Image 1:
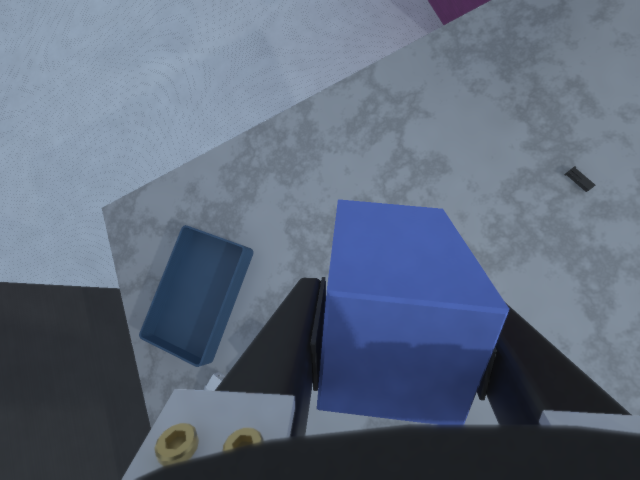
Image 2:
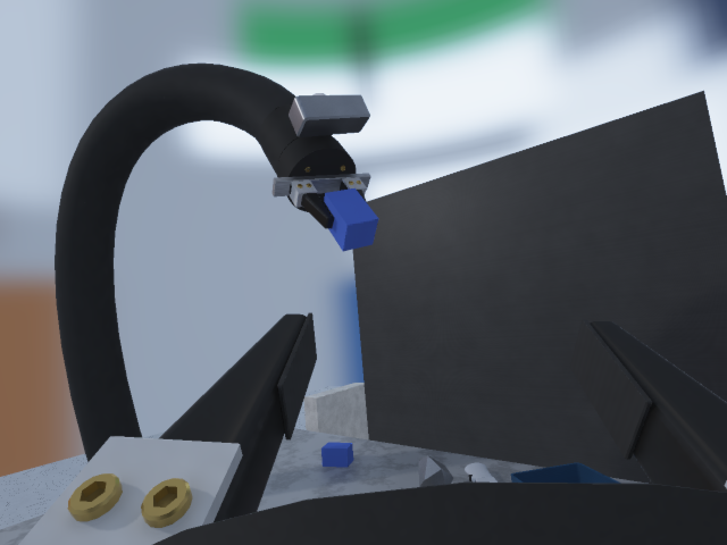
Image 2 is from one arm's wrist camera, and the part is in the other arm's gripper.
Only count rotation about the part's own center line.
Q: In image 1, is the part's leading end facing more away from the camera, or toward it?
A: Away
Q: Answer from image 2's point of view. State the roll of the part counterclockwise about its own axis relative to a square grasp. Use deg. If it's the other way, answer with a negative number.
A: +5.4
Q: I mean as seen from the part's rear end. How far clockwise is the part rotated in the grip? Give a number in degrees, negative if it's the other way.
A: +5.4
